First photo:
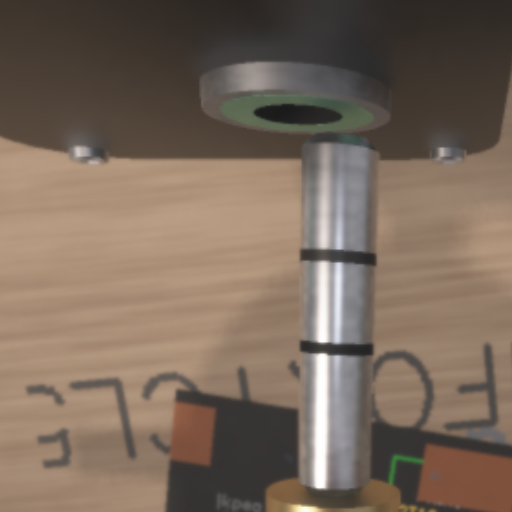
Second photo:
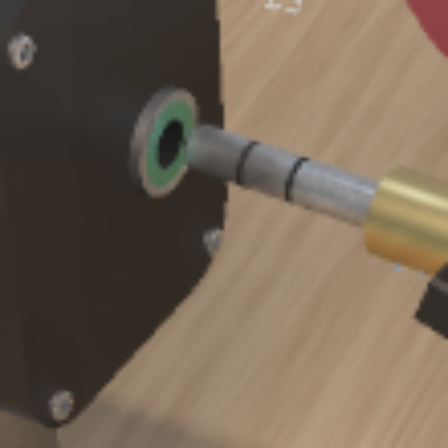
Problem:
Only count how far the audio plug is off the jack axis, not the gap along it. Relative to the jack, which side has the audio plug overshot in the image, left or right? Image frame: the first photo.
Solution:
Right
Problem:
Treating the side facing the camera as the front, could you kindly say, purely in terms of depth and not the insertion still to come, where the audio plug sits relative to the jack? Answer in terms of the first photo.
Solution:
Behind it
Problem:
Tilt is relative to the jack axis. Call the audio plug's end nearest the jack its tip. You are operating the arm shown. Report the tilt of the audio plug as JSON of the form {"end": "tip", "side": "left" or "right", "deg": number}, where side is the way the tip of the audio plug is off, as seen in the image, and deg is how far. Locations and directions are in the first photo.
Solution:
{"end": "tip", "side": "right", "deg": 3}
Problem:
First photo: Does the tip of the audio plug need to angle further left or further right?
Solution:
Further left
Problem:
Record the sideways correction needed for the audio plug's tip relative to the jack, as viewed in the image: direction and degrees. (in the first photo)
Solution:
Left, 3°
